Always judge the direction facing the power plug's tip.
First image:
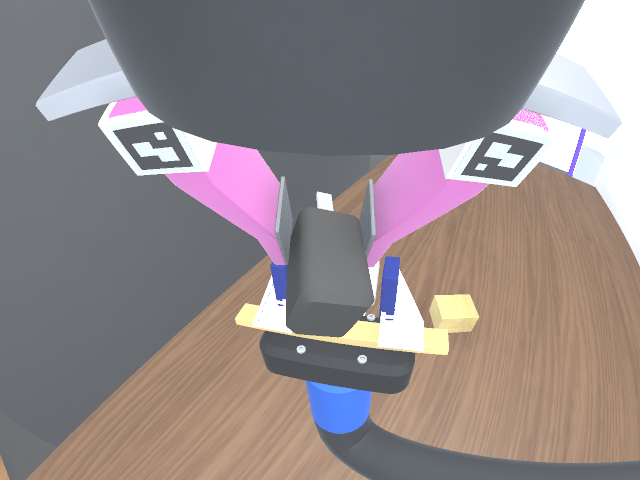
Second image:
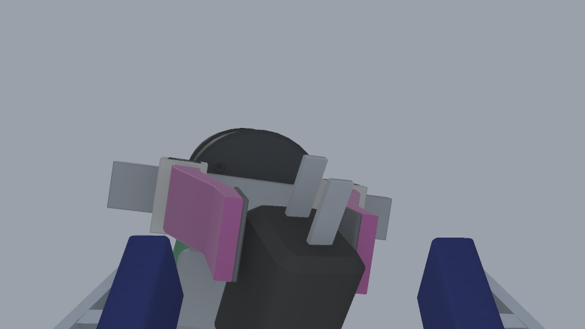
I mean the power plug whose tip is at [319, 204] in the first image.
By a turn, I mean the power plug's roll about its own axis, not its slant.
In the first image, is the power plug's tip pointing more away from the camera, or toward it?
Away
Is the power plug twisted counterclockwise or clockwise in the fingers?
Counterclockwise
